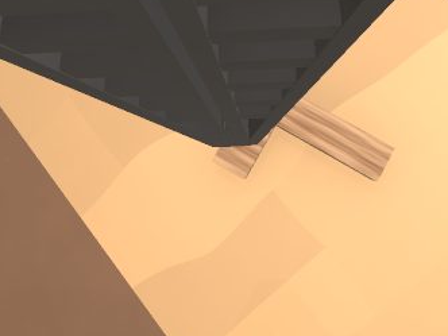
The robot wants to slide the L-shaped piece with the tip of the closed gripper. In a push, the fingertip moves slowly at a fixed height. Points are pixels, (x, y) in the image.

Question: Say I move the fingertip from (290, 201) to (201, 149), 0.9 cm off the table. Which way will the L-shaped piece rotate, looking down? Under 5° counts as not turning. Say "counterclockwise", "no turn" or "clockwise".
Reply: clockwise
